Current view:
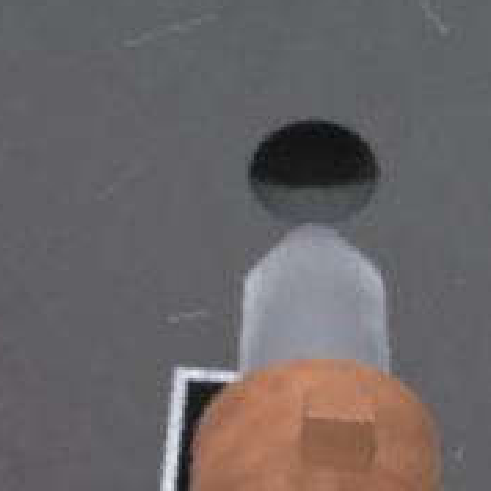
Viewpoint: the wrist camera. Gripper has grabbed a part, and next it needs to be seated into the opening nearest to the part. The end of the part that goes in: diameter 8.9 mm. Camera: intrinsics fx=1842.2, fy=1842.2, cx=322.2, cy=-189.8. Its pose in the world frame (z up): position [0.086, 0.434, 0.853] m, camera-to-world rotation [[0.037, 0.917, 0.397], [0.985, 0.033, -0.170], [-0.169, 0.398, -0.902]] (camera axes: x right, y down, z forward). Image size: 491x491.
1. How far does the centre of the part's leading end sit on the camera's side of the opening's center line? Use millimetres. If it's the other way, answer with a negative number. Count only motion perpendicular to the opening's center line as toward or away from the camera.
+3
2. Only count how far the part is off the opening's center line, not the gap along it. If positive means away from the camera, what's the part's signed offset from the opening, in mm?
-3 mm
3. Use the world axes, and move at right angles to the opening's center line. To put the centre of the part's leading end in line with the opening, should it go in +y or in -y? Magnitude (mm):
0 mm
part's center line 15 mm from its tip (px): (315, 418)
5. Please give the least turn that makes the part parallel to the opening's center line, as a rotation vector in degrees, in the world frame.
[0, 0, 0]
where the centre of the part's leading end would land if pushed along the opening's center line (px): (312, 145)
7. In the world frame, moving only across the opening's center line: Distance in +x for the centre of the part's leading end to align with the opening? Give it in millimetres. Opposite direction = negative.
+3
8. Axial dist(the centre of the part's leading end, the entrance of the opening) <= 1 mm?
no
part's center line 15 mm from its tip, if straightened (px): (315, 418)
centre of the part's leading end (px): (313, 252)
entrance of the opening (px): (313, 174)
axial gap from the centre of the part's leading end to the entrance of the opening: 12 mm
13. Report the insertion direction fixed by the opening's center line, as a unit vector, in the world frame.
[-0.03, -0.18, -0.98]
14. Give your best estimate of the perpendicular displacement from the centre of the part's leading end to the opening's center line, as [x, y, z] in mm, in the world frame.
[2.5, 0.0, -0.1]
